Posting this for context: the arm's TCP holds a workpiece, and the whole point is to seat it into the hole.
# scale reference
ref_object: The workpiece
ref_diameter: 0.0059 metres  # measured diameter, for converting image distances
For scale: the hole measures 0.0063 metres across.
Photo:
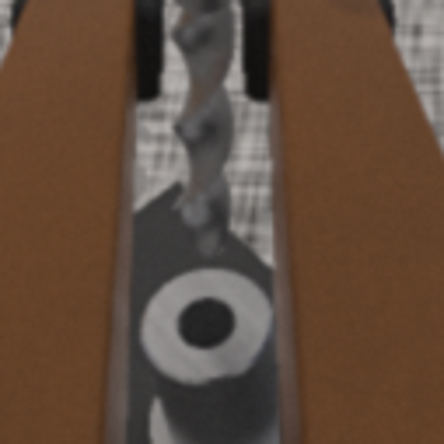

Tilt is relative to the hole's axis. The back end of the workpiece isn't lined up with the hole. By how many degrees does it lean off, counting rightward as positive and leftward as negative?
+6°
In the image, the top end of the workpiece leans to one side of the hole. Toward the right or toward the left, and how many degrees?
Toward the right, 6°
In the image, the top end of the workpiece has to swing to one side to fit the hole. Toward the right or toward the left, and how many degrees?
Toward the left, 6°
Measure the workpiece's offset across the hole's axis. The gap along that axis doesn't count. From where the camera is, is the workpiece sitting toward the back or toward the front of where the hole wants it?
back
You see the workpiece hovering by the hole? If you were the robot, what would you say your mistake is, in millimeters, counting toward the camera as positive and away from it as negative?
-3 mm
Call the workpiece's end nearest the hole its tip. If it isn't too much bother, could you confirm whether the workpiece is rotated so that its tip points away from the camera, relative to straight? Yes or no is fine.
Yes
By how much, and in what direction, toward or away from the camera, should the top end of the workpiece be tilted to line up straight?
7° away from the camera
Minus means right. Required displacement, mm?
2 mm
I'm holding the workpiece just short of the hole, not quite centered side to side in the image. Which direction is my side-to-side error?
Rightward.
